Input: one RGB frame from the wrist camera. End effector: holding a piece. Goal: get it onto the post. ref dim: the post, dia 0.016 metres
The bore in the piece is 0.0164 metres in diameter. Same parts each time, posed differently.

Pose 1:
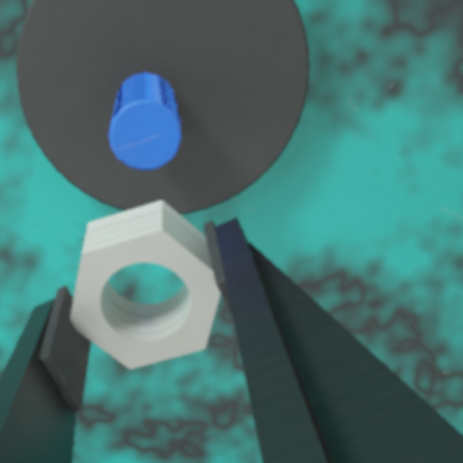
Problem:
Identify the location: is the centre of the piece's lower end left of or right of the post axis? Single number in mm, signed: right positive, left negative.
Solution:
0.1

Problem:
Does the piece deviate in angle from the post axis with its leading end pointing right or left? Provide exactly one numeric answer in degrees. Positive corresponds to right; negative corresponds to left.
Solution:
1

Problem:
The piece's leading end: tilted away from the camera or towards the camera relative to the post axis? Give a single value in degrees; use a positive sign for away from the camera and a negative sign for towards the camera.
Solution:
-5

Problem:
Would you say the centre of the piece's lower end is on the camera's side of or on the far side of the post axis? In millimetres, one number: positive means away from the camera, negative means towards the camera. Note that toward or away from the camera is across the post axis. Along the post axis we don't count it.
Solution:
20.7
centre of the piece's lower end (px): [146, 268]
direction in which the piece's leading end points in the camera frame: [0.02, -0.44, 0.90]

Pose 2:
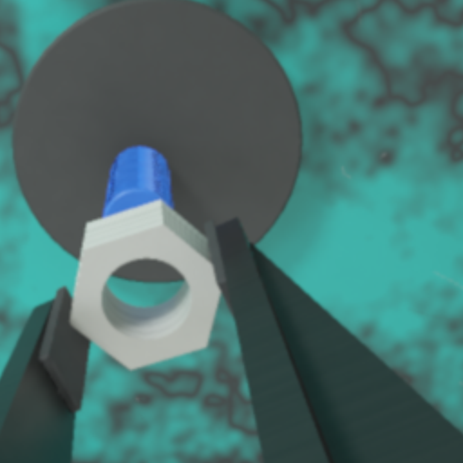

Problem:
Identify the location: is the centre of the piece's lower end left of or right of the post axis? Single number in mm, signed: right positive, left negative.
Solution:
1.6

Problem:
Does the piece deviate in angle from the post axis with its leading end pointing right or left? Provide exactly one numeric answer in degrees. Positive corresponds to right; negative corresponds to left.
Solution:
-1

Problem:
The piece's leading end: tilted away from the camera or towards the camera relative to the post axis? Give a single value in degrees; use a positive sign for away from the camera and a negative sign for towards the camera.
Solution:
-2

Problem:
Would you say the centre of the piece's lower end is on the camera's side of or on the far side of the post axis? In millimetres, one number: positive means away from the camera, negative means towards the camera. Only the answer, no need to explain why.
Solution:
2.8
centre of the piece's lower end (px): [145, 269]
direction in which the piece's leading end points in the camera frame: [-0.02, -0.38, 0.93]

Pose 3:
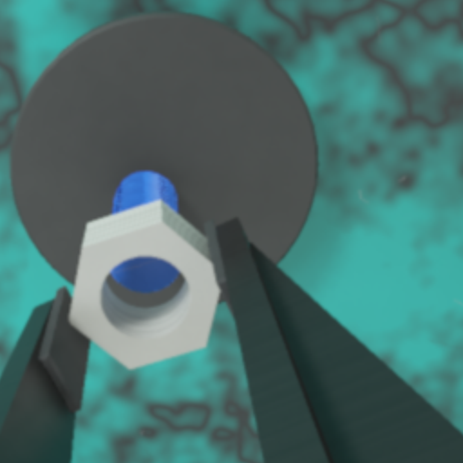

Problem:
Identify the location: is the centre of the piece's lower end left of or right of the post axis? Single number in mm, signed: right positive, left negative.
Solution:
0.0

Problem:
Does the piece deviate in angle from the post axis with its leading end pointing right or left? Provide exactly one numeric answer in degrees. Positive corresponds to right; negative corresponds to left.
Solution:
0

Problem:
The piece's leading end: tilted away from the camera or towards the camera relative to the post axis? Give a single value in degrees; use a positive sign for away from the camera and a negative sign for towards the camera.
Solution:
0

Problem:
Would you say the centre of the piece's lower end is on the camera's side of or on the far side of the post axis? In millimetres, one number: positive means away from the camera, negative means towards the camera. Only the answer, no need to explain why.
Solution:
0.0
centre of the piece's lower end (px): [145, 270]
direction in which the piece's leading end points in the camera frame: [0.00, -0.35, 0.94]

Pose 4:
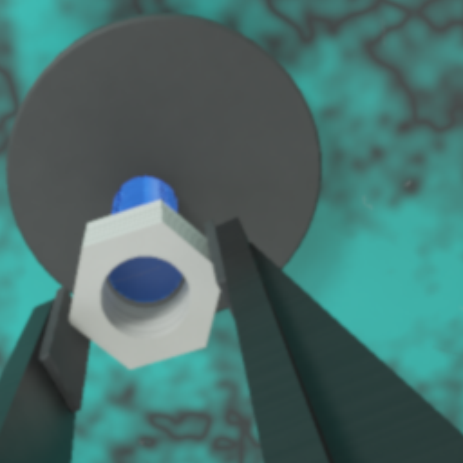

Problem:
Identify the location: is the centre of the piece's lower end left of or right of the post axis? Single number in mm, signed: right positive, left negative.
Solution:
0.0

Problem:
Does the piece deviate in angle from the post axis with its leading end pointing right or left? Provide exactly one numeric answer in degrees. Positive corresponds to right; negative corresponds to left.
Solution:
0

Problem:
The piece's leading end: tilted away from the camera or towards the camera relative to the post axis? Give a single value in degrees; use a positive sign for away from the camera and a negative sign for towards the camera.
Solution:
0

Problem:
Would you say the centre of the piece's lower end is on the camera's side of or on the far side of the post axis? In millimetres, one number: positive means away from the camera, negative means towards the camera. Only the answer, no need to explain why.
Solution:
0.0
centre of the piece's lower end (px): [145, 270]
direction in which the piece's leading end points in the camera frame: [0.00, -0.35, 0.94]

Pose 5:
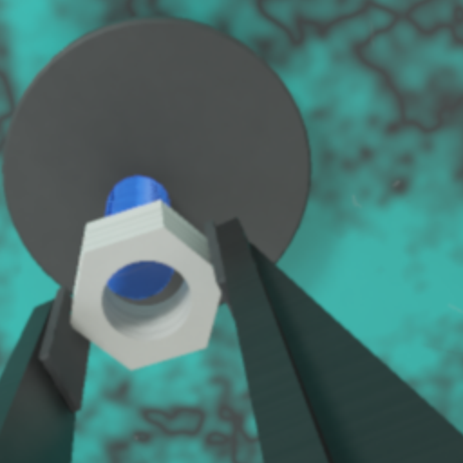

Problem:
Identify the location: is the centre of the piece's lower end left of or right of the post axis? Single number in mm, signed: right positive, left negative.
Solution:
1.7

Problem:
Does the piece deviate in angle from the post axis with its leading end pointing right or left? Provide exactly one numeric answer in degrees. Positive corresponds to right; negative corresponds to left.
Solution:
-1

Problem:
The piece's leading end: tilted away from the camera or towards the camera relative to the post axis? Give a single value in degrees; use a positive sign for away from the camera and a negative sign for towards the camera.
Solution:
-4

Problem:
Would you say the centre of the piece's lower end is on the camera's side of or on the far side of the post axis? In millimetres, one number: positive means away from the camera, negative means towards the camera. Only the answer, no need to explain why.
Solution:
-1.4
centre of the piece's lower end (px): [145, 269]
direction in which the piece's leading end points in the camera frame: [-0.02, -0.41, 0.91]

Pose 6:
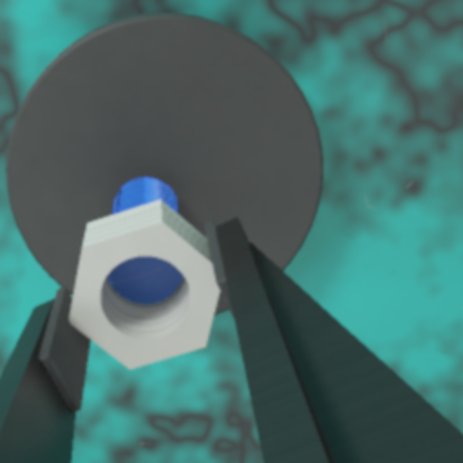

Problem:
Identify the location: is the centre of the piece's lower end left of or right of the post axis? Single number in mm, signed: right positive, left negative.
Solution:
0.0

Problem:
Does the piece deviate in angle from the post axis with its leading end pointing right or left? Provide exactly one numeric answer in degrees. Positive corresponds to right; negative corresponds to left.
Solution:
0

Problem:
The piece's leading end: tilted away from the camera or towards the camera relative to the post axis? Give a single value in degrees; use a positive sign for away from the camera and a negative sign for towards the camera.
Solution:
0

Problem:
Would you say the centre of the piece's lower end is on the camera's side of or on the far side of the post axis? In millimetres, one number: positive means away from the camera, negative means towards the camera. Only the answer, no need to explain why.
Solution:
0.0
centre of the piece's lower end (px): [145, 270]
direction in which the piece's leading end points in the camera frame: [0.00, -0.35, 0.94]

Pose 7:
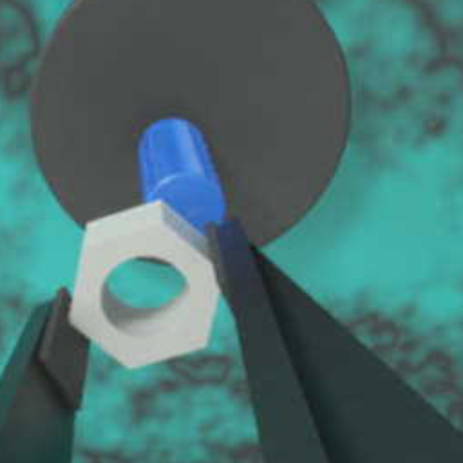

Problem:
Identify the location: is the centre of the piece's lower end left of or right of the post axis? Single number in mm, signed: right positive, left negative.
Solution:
-9.4

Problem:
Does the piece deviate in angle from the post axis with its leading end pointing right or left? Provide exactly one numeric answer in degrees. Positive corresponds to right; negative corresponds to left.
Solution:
2

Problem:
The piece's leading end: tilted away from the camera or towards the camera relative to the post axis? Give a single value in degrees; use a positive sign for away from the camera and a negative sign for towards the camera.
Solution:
4

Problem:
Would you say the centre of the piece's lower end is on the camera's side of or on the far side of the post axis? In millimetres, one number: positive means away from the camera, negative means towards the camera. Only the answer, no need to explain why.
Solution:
9.9
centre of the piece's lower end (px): [145, 270]
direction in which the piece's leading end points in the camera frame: [0.00, -0.35, 0.94]

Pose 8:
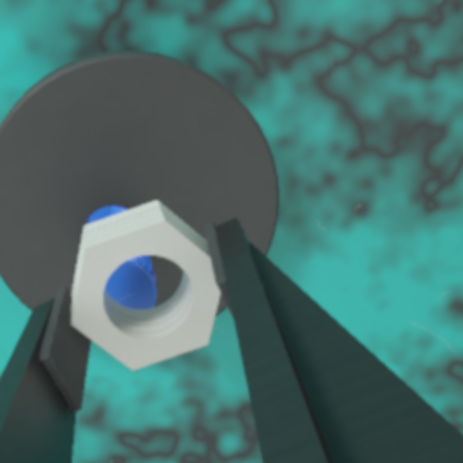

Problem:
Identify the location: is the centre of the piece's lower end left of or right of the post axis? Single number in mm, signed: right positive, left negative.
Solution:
5.2

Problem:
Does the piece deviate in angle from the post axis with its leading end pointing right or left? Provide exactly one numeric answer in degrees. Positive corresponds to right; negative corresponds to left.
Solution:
-1

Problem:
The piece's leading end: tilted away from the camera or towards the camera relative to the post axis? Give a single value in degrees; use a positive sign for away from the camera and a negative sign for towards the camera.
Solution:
0

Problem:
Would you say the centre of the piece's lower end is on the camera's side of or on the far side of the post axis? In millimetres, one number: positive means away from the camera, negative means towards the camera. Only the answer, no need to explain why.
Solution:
-7.6
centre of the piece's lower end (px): [142, 271]
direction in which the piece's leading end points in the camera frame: [-0.09, -0.32, 0.94]
